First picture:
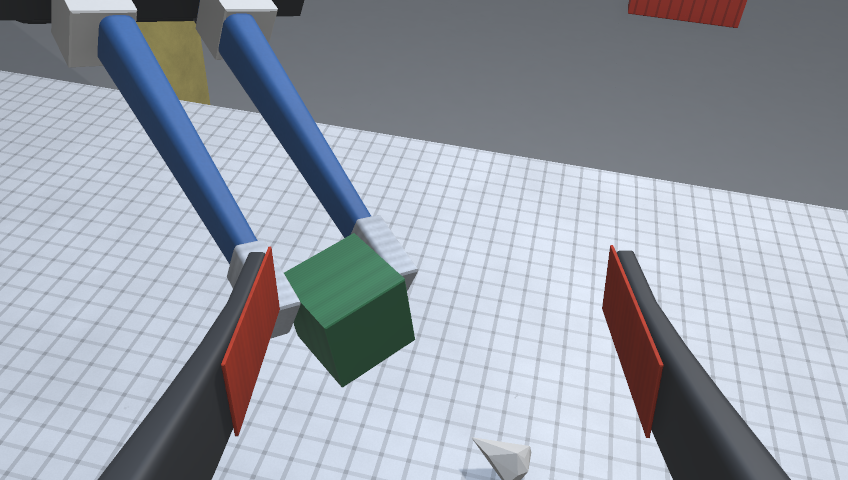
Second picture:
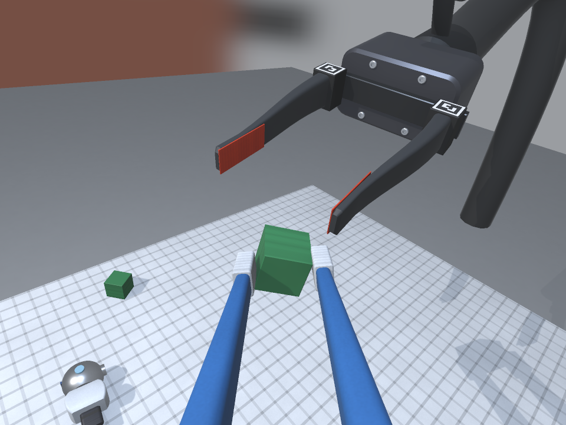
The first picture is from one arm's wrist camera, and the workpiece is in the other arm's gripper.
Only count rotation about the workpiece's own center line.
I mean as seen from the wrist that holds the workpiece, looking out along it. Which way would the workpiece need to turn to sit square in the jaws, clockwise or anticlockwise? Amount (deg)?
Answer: 20° anticlockwise
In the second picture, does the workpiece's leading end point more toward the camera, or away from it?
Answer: Away
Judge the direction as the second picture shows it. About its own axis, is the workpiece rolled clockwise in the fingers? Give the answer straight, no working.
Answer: Yes
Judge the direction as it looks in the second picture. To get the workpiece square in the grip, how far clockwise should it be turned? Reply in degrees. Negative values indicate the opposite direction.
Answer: -20
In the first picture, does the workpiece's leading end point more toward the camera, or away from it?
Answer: Toward
